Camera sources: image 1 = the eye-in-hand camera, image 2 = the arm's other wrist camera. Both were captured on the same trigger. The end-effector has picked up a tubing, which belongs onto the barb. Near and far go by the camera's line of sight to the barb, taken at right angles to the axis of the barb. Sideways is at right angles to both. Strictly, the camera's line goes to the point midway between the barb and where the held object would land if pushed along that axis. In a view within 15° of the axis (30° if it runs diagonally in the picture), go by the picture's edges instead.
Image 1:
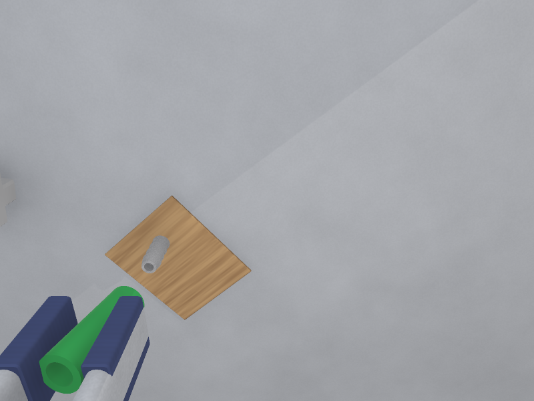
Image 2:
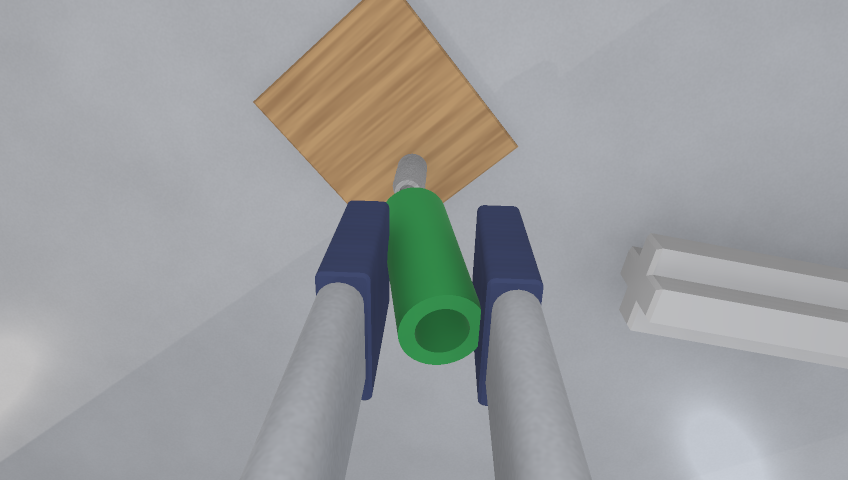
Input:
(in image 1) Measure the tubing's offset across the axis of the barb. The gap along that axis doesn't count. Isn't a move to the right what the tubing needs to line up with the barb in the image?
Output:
Yes
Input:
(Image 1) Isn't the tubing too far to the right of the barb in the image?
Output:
No
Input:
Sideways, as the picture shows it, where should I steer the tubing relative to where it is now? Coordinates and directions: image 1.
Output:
Further right
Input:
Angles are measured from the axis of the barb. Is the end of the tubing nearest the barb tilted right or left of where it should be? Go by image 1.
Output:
right
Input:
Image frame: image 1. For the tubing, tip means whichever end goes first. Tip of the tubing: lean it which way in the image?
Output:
Left
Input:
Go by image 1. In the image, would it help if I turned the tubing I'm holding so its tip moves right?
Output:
No
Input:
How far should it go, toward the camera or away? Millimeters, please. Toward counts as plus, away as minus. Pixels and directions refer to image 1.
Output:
+3 mm
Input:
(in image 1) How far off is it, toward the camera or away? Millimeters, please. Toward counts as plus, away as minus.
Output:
-3 mm
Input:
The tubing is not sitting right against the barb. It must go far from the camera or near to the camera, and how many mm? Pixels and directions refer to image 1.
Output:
Near to the camera, by 3 mm.
